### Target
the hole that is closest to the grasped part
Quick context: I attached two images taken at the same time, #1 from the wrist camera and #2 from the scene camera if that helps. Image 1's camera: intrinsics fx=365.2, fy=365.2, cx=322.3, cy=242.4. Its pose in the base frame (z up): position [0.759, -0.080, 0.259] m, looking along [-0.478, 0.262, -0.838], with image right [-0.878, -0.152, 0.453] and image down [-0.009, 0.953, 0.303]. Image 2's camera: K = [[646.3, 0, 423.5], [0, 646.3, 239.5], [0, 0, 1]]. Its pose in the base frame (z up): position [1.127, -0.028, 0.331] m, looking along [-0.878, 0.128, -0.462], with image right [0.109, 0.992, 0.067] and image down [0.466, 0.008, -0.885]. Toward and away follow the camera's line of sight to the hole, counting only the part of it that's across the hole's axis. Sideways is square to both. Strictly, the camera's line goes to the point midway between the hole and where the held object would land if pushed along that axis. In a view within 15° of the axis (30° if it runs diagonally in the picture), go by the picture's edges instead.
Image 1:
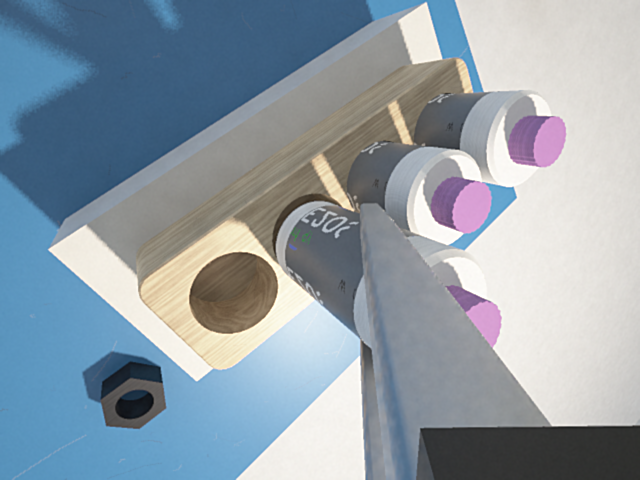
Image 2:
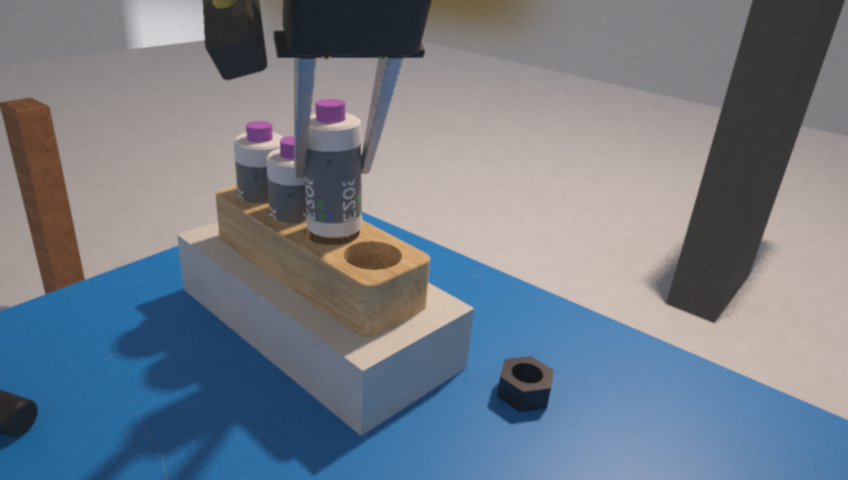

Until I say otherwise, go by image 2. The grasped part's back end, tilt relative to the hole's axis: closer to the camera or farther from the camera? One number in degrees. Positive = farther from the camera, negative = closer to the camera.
1.3
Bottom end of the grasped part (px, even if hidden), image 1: (314, 242)
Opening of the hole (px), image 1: (312, 235)
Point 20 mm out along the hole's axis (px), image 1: (331, 247)
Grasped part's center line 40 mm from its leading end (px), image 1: (359, 268)
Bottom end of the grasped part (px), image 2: (334, 226)
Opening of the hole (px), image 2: (331, 231)
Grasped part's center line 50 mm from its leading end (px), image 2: (332, 165)
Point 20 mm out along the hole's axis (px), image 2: (332, 208)
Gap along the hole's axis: 5 mm
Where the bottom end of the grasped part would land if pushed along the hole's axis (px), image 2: (334, 232)
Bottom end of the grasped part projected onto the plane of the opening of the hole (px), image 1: (310, 239)
